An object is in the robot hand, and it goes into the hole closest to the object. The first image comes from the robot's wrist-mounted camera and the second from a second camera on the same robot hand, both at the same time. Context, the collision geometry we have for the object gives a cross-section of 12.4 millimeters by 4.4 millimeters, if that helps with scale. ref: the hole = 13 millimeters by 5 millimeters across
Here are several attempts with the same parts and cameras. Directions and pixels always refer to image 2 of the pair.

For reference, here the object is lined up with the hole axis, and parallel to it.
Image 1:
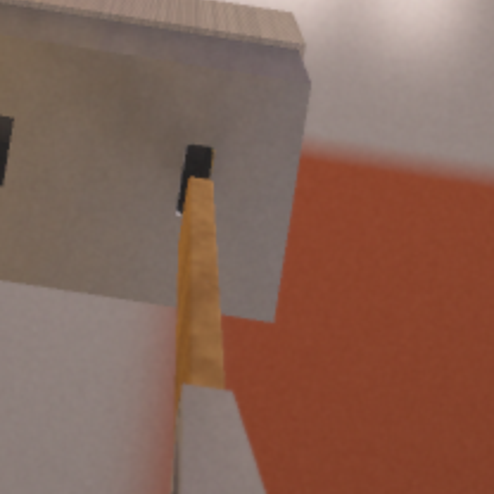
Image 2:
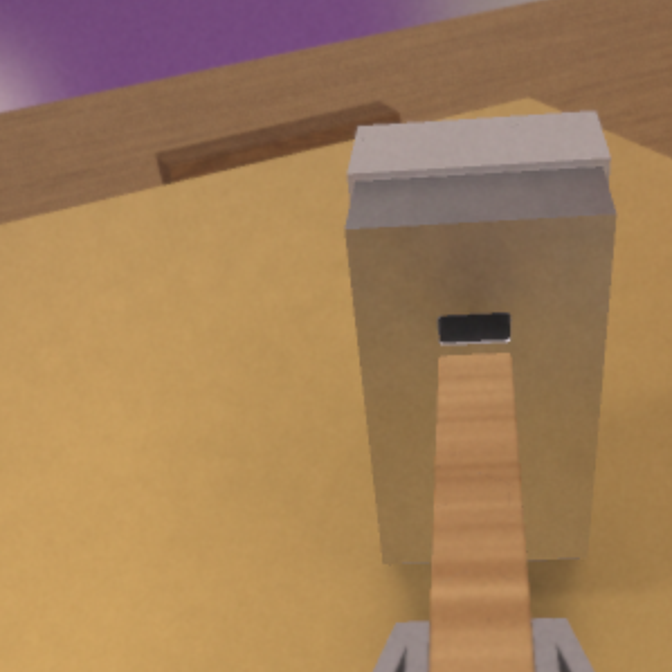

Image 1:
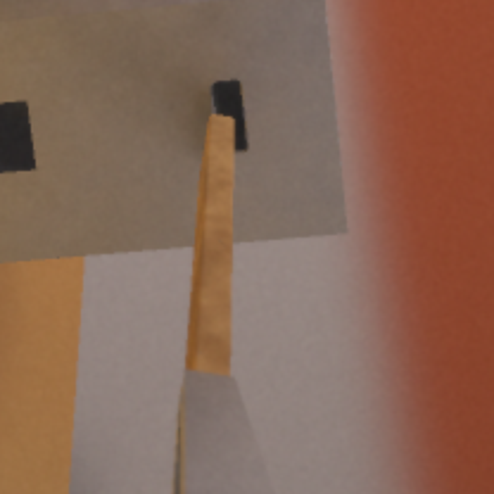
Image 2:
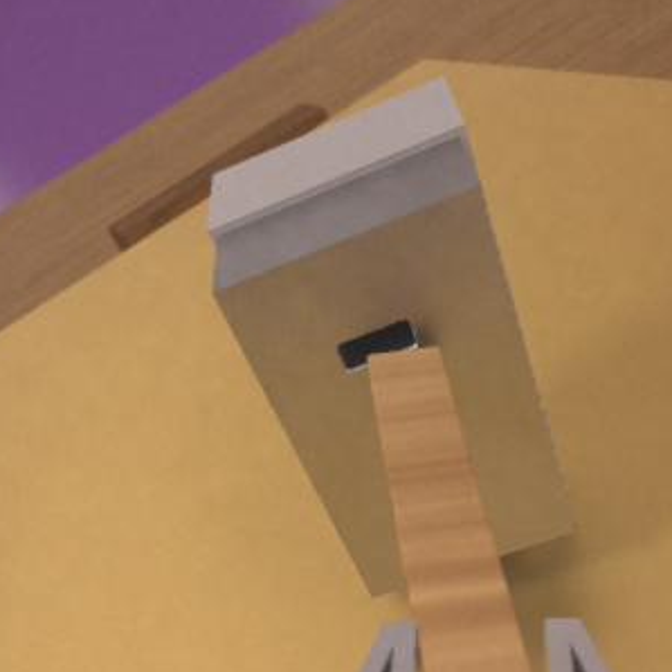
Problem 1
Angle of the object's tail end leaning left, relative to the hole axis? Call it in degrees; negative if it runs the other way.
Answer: -1
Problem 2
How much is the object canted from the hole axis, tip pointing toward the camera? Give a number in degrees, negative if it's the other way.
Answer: 0
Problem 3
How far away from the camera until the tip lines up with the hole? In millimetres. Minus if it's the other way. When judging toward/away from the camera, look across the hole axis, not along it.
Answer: -1.9
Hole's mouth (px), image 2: [377, 346]

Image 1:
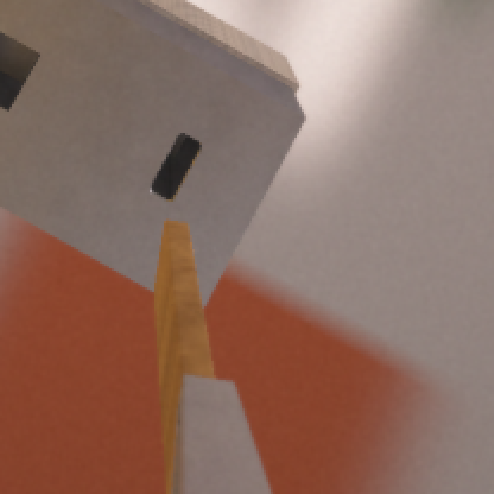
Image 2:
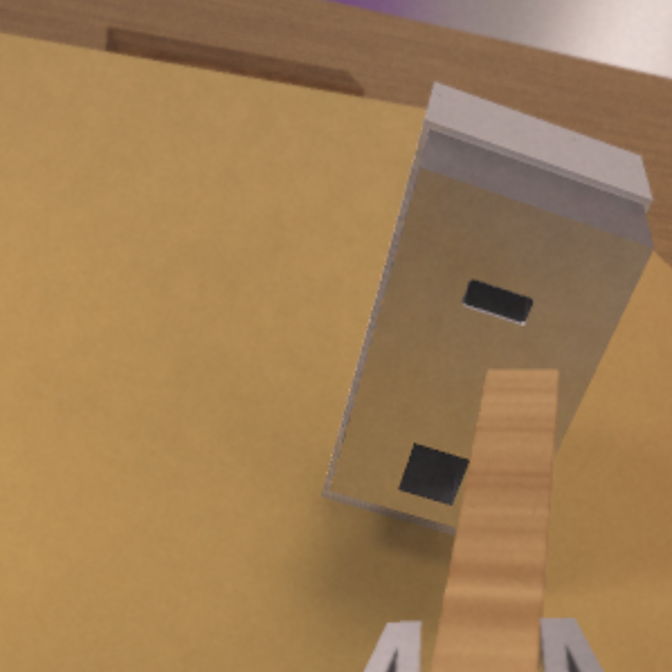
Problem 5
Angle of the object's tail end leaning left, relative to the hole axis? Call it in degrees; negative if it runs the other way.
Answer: 3
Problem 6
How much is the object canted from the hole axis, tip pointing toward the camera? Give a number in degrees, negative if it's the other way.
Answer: -1
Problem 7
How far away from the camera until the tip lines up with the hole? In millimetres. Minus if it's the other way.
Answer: -0.4
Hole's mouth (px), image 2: [498, 302]

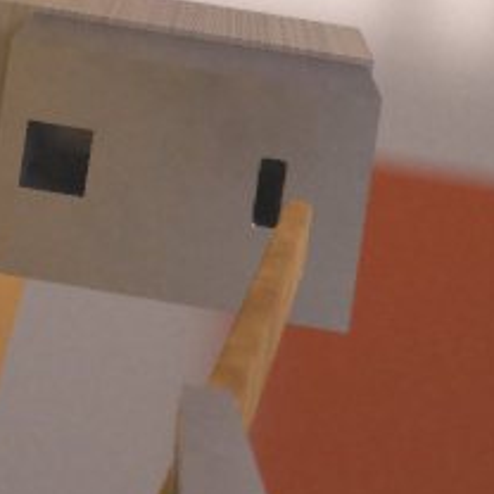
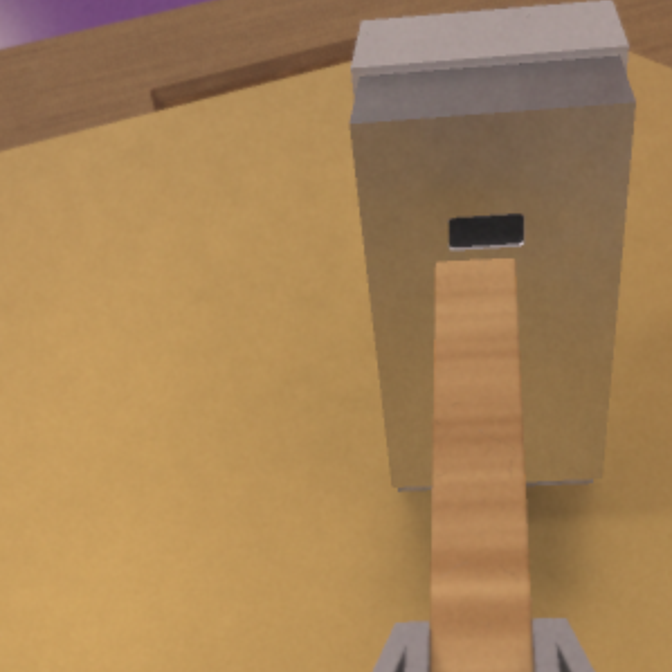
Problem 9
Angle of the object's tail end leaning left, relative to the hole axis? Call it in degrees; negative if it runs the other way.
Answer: 0
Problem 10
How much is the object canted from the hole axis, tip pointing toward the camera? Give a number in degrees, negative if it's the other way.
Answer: 12
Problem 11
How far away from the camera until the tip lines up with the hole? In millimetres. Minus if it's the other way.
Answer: 3.6
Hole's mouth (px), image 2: [486, 232]

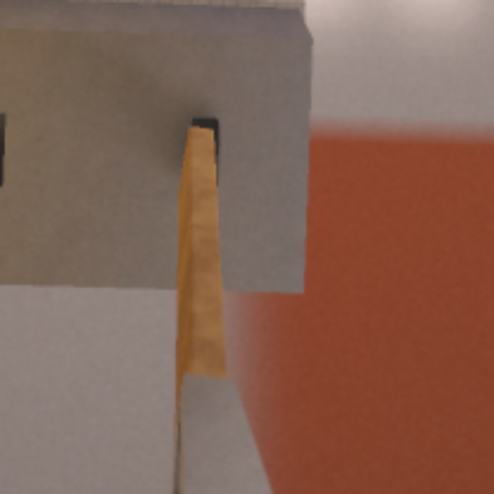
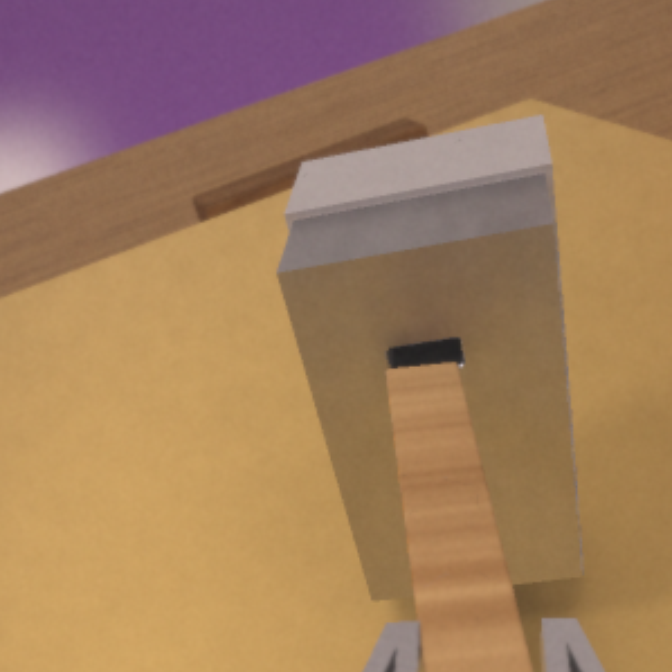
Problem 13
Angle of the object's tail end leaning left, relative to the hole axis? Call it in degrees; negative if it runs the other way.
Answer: -7
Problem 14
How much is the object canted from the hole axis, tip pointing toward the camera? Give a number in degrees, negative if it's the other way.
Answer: -2
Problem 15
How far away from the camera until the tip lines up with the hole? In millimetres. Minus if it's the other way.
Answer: -1.6
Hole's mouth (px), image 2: [425, 357]

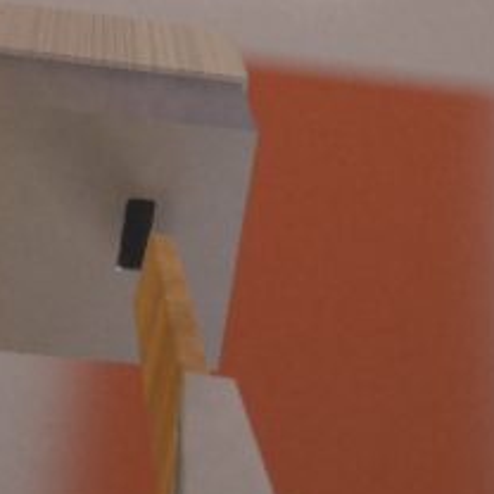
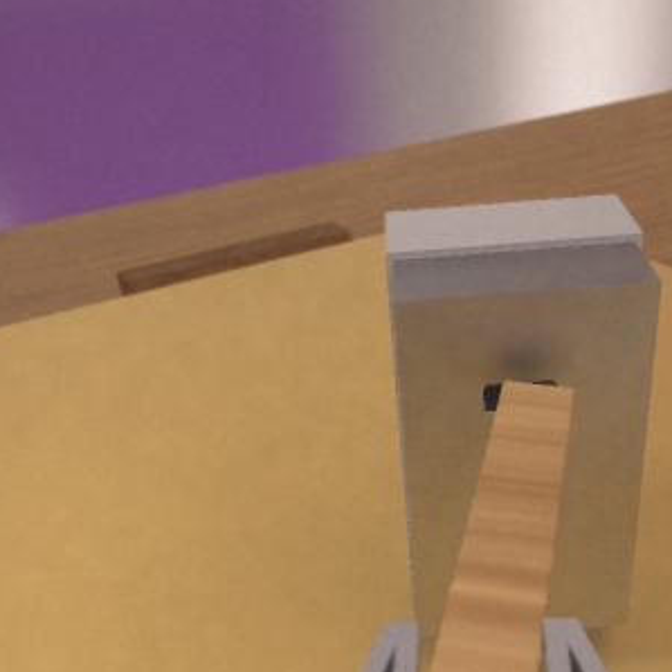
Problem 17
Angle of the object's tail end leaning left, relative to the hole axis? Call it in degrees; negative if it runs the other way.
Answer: 11
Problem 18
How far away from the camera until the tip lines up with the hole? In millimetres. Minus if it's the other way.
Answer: 2.4
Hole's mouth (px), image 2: [519, 397]
